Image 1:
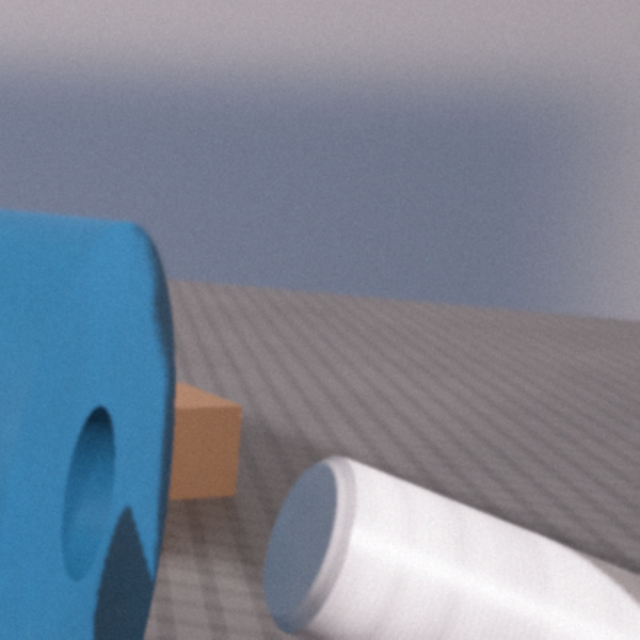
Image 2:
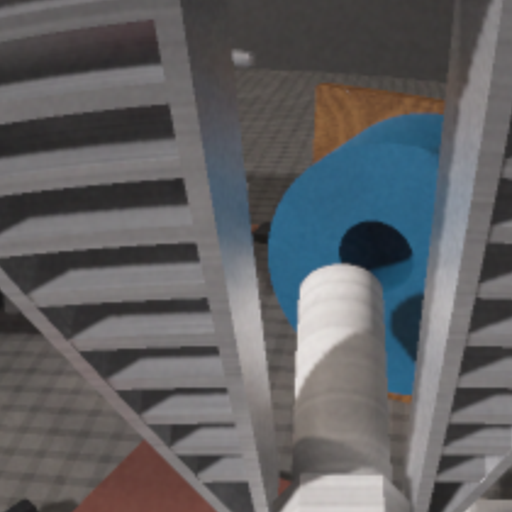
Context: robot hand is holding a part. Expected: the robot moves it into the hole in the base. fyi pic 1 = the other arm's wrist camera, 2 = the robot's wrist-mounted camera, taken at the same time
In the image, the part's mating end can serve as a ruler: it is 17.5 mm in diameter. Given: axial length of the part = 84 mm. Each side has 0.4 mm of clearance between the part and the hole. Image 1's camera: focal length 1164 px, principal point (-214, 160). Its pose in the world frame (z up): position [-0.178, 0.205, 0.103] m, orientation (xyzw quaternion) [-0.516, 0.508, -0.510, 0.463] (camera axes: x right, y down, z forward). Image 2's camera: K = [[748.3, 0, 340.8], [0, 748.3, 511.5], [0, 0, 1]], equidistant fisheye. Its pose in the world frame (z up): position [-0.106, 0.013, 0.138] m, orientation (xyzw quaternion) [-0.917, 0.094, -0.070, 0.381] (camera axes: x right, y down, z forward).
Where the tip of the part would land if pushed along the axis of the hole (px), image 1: (87, 490)
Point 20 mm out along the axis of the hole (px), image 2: (345, 292)
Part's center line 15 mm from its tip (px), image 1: (456, 602)
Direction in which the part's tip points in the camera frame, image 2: [0.00, -0.88, 0.47]
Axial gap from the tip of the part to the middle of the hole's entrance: 20.5 mm
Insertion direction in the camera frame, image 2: [0.35, -0.64, 0.68]

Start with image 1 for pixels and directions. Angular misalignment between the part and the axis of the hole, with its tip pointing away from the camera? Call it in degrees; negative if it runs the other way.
-26

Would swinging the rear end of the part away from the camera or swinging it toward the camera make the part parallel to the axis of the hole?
Toward
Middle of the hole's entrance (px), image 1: (90, 492)
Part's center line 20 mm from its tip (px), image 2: (341, 363)
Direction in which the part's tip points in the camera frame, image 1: [-0.92, -0.36, 0.15]
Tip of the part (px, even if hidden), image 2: (341, 290)

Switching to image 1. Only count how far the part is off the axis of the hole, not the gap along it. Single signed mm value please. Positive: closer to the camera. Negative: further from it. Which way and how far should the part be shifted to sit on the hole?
-1.0

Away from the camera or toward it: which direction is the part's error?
Toward the camera.
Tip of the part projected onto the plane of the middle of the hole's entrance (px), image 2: (372, 254)
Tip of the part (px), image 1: (299, 538)

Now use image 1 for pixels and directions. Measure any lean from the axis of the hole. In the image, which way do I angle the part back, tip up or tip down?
Tip down

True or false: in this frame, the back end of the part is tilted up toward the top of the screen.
False
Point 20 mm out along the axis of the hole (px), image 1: (293, 538)
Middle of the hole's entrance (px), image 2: (375, 257)
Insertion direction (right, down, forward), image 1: [-0.85, -0.07, 0.52]

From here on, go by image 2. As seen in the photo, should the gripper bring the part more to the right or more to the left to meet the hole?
It should bring it more to the right.

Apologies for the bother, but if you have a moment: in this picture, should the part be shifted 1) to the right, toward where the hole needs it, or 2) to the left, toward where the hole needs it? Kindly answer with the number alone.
1
